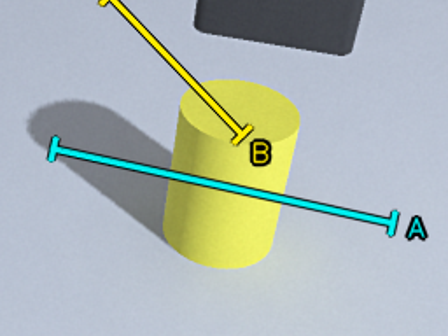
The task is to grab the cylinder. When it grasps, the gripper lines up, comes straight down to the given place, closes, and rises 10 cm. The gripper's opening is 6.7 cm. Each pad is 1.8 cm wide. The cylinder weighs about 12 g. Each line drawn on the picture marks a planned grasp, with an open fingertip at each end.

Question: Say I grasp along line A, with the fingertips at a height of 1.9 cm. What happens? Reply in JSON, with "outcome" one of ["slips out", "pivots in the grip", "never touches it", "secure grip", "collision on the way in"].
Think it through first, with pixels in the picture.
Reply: Open fingertips: (53, 149) and (392, 223)
Way in: clear.
The fingers overlap it by 1.2 cm from their tips.
Width at the pads: 2.2 cm
Once gripped, the pads press on it about 5° from head-on.
Weight: about 12 g
Center of mass: (228, 173), 0.7 cm horizontally from the middle of where it's gripped
The pads can hold that.
Answer: {"outcome": "secure grip"}
